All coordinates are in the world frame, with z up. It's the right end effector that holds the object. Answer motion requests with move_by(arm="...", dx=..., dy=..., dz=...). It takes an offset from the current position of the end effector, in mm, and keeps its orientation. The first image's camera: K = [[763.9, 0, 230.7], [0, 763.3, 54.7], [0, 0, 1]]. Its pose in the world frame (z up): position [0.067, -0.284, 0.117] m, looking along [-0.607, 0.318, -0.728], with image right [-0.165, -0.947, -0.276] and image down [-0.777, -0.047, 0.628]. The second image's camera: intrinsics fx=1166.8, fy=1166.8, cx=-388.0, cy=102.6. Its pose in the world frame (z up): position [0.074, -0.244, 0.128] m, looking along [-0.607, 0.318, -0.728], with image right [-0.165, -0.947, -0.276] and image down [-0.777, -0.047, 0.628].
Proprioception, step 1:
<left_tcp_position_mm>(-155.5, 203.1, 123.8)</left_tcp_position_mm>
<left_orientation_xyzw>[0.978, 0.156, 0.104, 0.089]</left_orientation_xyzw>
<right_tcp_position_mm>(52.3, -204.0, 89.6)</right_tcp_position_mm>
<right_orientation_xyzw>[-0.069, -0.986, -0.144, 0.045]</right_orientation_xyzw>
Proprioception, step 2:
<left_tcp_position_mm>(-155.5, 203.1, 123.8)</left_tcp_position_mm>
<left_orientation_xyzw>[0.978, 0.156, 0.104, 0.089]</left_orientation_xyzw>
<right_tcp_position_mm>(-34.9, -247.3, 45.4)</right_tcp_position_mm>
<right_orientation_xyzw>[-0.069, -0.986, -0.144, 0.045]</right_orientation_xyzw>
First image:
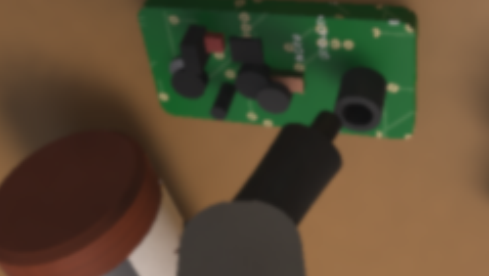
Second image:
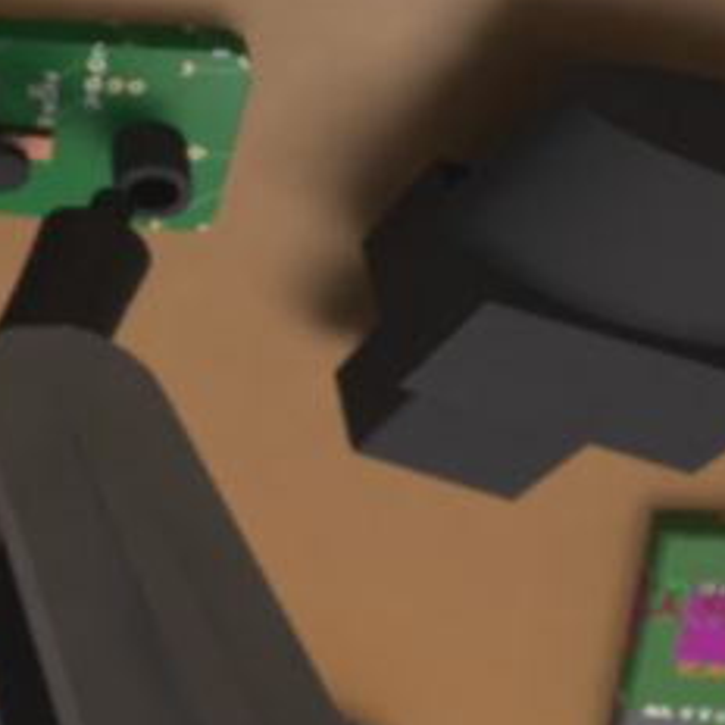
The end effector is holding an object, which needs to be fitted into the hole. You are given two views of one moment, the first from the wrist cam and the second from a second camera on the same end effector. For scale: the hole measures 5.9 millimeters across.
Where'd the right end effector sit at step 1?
(52.3, -204.0, 89.6)
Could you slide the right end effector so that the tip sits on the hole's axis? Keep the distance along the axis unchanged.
move_by(arm="right", dx=-0.6, dy=-4.4, dz=0.0)
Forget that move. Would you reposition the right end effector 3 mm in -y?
move_by(arm="right", dx=0.0, dy=-3.0, dz=0.0)
